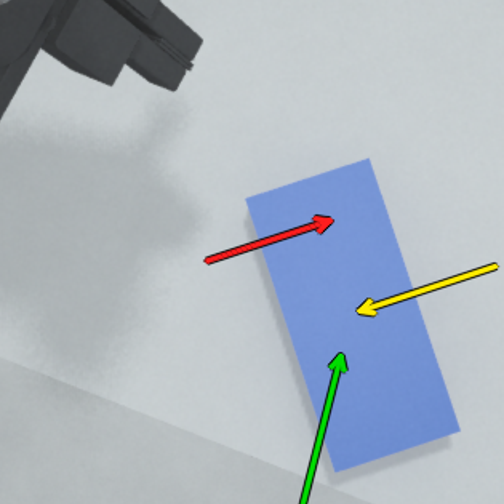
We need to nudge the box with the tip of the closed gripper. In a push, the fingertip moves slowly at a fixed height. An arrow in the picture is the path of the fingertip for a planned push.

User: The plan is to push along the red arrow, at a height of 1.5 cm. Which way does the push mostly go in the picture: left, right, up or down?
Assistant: right

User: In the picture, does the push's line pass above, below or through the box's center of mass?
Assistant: Above it

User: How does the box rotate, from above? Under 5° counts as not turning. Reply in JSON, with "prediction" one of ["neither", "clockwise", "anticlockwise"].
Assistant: {"prediction": "clockwise"}
